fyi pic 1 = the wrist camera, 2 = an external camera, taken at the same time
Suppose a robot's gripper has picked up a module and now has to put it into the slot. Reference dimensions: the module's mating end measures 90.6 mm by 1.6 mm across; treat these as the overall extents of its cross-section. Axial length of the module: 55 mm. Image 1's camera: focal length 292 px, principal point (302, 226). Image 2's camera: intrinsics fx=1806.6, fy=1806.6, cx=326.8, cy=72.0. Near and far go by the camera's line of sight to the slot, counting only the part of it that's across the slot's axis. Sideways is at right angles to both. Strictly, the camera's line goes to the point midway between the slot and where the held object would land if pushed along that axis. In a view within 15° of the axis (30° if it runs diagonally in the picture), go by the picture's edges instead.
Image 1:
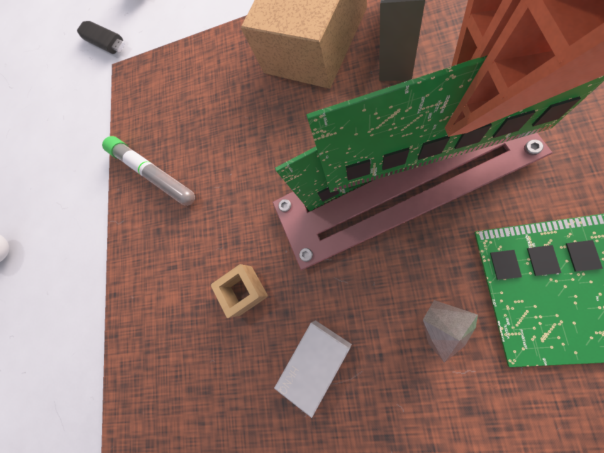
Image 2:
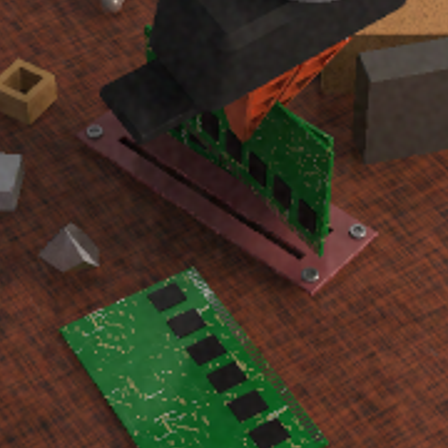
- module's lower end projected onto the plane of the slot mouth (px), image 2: (242, 204)
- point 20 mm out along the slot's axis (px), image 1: (413, 178)
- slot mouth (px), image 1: (408, 194)
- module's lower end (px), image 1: (434, 160)
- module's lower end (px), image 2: (242, 180)

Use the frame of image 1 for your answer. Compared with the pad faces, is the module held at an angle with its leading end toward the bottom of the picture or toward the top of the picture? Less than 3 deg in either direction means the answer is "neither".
neither
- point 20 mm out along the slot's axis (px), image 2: (208, 158)
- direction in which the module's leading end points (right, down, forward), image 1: [0.20, 0.24, 0.95]
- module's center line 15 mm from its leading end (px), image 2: (244, 153)
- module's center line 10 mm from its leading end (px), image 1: (440, 149)

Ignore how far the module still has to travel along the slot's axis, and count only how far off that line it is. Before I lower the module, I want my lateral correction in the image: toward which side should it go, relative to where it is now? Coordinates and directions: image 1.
The left.

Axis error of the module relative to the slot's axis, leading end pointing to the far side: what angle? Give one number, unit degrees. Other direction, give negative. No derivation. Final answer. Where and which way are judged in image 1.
-2

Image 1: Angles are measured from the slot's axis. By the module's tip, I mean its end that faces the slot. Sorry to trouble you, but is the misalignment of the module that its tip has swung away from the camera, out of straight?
No

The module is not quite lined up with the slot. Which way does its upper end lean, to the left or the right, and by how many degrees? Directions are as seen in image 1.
To the right, 2°
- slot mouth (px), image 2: (209, 195)
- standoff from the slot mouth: 13.1 mm
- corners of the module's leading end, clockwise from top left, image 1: (334, 187), (543, 127), (545, 130), (335, 191)
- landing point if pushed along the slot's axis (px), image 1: (429, 172)

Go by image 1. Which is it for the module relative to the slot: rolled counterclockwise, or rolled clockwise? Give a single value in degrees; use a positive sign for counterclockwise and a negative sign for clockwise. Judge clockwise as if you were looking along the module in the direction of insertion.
-10

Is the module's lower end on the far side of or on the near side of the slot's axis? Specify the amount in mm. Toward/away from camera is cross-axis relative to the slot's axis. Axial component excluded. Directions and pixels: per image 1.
12.7 mm to the far side

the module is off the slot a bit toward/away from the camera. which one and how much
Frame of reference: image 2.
toward, 5.0 mm

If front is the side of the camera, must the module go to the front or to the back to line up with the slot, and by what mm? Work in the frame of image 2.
To the back, 5.0 mm.

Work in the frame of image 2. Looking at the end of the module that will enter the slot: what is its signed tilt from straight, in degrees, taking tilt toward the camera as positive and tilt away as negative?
-2°

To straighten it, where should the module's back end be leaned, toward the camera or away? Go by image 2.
It should be leaned away from the camera.
